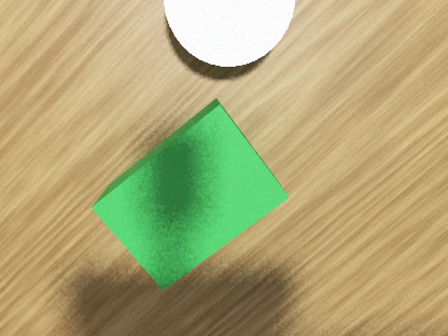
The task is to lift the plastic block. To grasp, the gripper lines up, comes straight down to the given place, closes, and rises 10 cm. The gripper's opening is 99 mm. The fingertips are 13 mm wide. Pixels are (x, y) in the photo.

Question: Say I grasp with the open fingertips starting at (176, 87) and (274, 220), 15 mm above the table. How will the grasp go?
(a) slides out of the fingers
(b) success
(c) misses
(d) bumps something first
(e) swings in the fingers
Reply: b
